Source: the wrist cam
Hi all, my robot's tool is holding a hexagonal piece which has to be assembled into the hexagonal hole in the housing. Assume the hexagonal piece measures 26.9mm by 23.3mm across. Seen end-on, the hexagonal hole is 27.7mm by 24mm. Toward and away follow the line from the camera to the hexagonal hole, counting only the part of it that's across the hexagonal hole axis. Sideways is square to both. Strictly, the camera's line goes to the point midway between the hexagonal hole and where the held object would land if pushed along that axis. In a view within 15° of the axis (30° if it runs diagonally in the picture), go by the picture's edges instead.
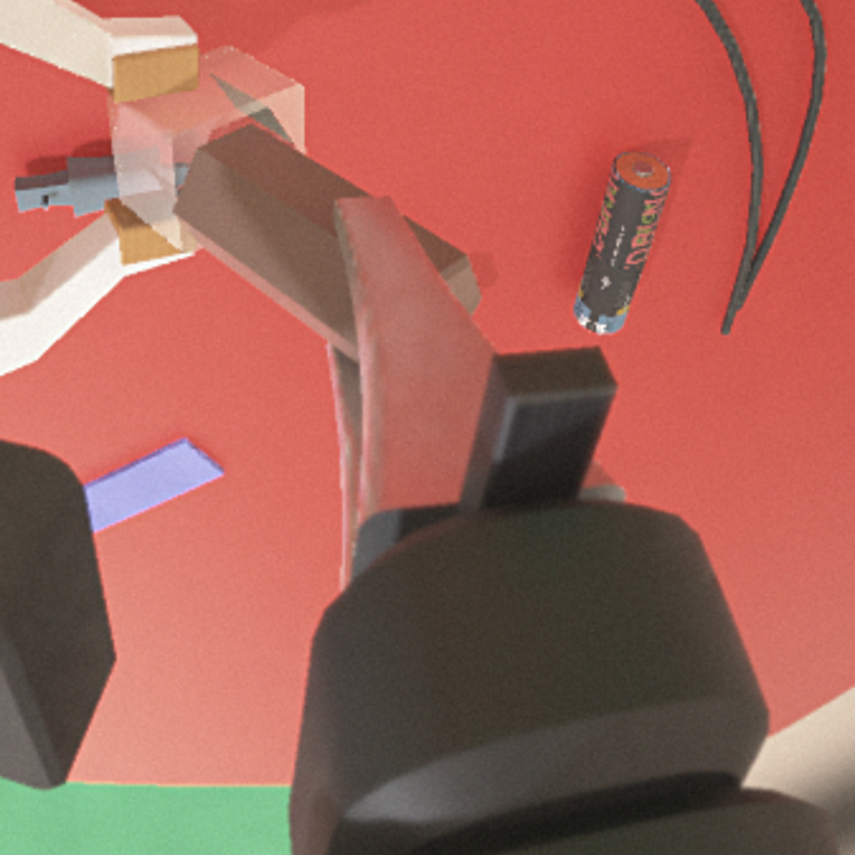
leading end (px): x=221, y=182
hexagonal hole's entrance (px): x=243, y=169
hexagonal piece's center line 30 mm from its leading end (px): x=329, y=255
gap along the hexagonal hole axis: 0.9 mm
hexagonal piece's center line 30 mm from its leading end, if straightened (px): x=322, y=255
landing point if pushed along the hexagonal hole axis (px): x=219, y=180

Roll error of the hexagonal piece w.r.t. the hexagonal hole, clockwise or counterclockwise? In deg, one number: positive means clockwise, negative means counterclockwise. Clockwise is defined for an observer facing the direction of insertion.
1

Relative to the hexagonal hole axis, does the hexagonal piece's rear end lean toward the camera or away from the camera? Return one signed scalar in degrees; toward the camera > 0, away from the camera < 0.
-4

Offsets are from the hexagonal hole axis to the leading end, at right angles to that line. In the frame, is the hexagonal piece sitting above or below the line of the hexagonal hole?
Below

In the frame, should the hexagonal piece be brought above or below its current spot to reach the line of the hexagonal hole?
Above

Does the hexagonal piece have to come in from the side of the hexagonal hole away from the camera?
No
